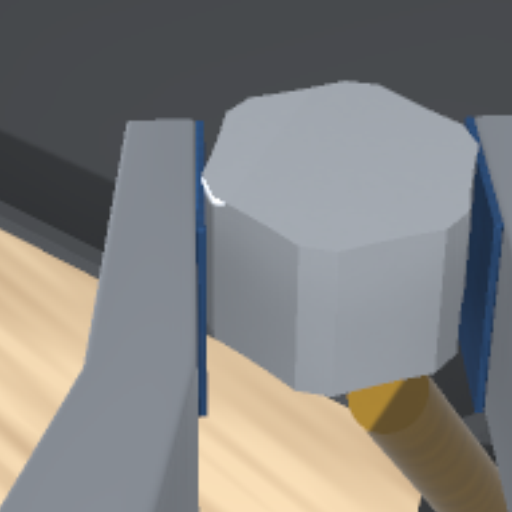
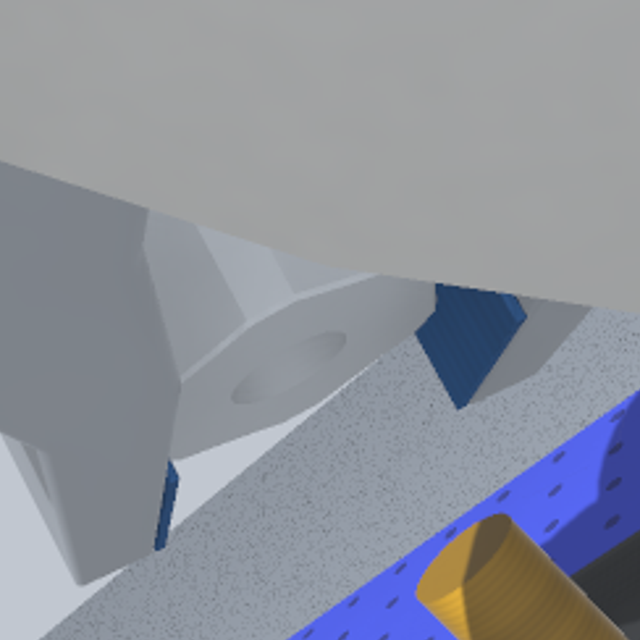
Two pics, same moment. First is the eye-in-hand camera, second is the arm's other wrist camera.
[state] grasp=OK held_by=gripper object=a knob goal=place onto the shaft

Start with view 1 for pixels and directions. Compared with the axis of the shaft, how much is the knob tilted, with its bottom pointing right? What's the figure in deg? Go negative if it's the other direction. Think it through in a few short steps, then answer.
Bottom at [336, 301]
10 mm back along its center line: [340, 206]
If it were straight, that would be at [294, 248]
The difference has a component of 42.4 px right
At about 11.93 px/mm, that's 42.4 / 11.93 = 3.6 mm
Its tail end leans asin(3.6 / 10) = 21° that way, so its bottom points left
=> -21
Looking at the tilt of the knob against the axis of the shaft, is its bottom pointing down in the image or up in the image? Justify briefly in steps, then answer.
Bottom at [336, 301]
10 mm back along its center line: [340, 206]
If it were straight, that would be at [294, 248]
The difference has a component of 41.2 px up in the image
At about 11.04 px/mm, that's 41.2 / 11.04 = 3.7 mm
Its tail end leans asin(3.7 / 10) = 22° that way, so its bottom points down in the image
=> down
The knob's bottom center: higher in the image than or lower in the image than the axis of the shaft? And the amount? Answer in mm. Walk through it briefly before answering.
Bottom at [336, 301], shaft at [388, 391]
Gap along the axis ≈ 16.6 mm
Pushed straight on, it lands at [395, 377]
Its miss has a component of 13.1 px up in the image
Scale that way ≈ 10.41 px/mm
Offset = 13.1 / 10.41 = 1.3 mm
=> 1.3 mm higher
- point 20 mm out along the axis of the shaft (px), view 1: [313, 299]
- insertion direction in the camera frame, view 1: [0.39, 0.59, 0.71]
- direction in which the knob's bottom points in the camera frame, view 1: [0.01, 0.88, 0.48]
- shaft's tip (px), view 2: [462, 557]
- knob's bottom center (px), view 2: [288, 368]
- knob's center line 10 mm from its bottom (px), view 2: [217, 236]
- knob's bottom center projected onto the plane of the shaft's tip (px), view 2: [463, 546]
